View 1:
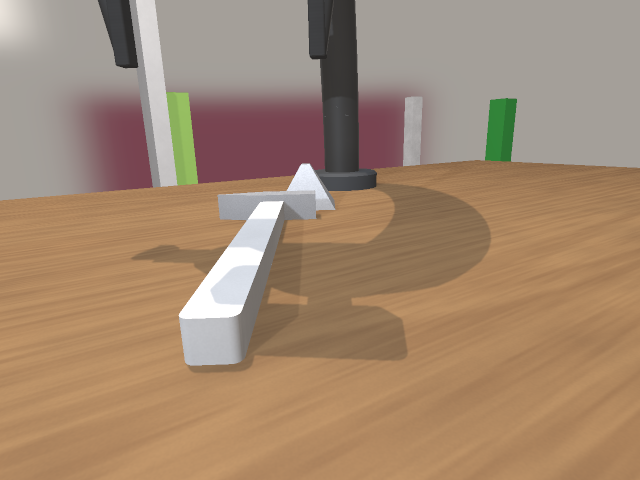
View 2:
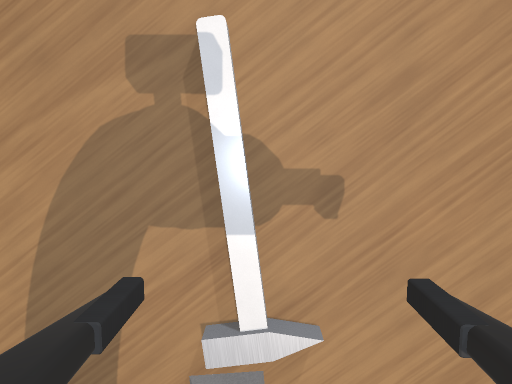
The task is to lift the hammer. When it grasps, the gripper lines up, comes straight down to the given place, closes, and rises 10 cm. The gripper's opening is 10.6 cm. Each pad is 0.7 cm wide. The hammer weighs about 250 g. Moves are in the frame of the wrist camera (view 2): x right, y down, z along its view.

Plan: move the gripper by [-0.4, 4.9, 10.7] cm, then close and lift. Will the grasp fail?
No

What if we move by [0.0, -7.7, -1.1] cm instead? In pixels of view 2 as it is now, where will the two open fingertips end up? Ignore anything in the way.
[135, 93] and [419, 92]

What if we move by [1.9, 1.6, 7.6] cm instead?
[212, 282] and [386, 283]
